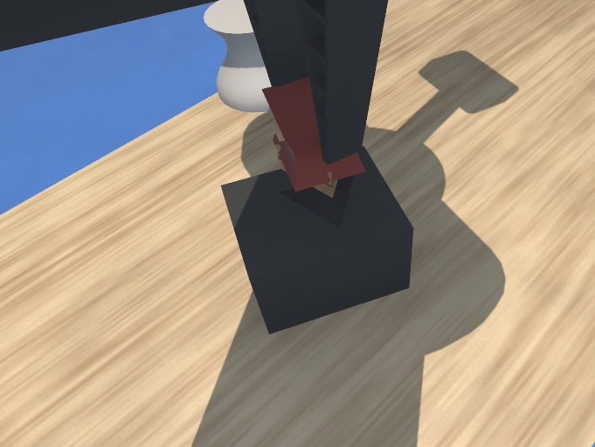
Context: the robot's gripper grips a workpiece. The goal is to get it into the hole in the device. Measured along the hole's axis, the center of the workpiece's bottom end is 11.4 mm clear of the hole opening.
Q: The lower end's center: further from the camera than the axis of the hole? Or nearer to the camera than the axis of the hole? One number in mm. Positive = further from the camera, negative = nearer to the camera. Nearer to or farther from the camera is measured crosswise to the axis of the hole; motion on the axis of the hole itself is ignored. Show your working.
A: Lower end at [320, 172], hole at [323, 194]
Gap along the axis ≈ 11.4 mm
Pushed straight in, it lands at [323, 195]
Its miss has a component of 0.8 px nearer to the camera
Scale that way ≈ 1.8 px/mm
Offset = 0.8 / 1.8 = 0.4 mm
=> -0.4
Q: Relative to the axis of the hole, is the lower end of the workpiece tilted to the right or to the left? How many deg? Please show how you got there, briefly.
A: Lower end at [320, 172]
20 mm back along its center line: [314, 126]
If it were straight, that would be at [314, 126]
The difference has a component of 0.0 px to the left
At about 2.99 px/mm, that's 0.0 / 2.99 = 0.0 mm
Its top leans asin(0.0 / 20) = 0° that way
=> 0°
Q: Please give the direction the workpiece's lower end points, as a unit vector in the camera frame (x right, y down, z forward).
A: [0.05, 0.58, 0.81]
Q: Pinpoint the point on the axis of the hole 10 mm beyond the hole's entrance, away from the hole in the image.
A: [321, 174]
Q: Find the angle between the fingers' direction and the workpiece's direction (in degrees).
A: 1
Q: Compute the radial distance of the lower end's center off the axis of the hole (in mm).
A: 0.5
